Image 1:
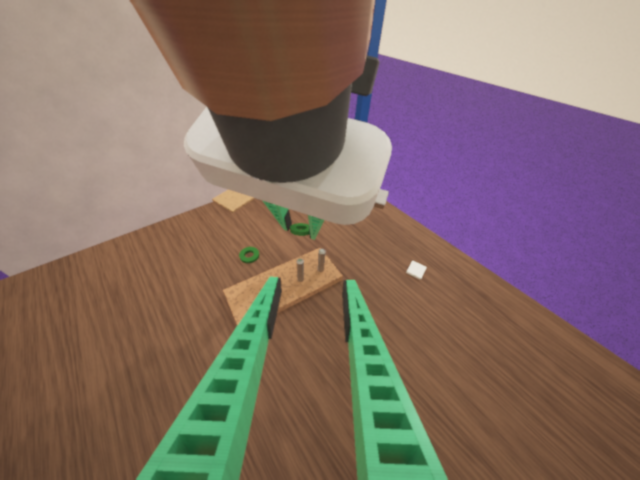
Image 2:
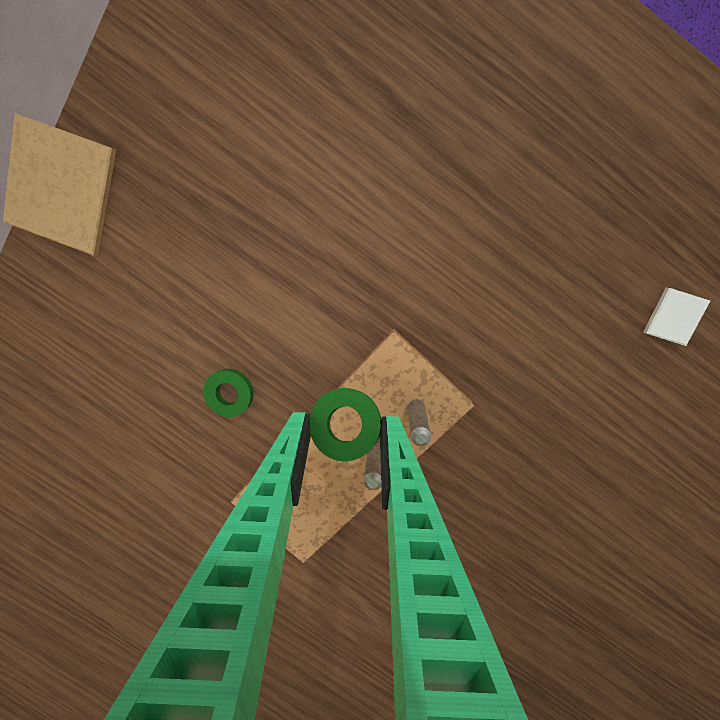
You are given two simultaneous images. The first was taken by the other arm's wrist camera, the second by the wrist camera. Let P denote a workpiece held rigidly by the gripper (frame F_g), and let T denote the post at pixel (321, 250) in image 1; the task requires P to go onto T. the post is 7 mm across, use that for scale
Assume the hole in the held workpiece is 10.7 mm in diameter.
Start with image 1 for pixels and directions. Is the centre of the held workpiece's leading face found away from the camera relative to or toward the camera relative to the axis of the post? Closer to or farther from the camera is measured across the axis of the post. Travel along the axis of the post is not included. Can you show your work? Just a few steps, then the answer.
Image 1: leading end at (301,231), post at (321,250)
Image 2: leading end at (346,423), post at (421,438)
Let g be the gap along the axis, d the offset away from image 1's camera, and s the offset to the right in image 1
s ≈ -20.0 mm
In image 1 it looks 17.2 mm out along the axis: 0.66 g + 0.75 d + 0.05 s = 17.2
In image 2 it looks -7.1 mm out along the axis: 0.42 g - 0.9 d - 0.12 s = -7.1
Solving: g = 10.2 mm, d = 15.3 mm
So: away

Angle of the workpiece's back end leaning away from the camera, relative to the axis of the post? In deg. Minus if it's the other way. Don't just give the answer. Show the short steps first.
Leading end at (301,231)
10 mm back along its center line: (301,221)
If it were straight, that would be at (301,223)
The difference has a component of 2.5 px away from the camera
At about 0.72 px/mm, that's 2.5 / 0.72 = 3.5 mm
Its back end leans asin(3.5 / 10) = 20° that way, so its leading end points toward the camera
So: +20

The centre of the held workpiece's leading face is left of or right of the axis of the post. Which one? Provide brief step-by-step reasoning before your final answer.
Leading end at (301,231), post at (321,250)
Gap along the axis ≈ 10.0 mm
Pushed straight on, it lands at (301,238)
Its miss has a component of 20.6 px left
Scale that way ≈ 1.03 px/mm
Offset = 20.6 / 1.03 = 20.0 mm
So: left

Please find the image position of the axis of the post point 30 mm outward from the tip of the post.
(323,227)

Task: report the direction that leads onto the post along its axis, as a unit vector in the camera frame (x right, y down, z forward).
[-0.03, 0.69, 0.72]

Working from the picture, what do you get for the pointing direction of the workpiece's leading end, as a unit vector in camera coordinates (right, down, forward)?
[-0.06, 0.90, 0.43]

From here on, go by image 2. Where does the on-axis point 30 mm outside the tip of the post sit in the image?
(428,488)

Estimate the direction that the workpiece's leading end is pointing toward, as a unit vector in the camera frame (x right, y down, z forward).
[0.16, 0.14, 0.98]

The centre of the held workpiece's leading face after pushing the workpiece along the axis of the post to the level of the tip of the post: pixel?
(350,411)
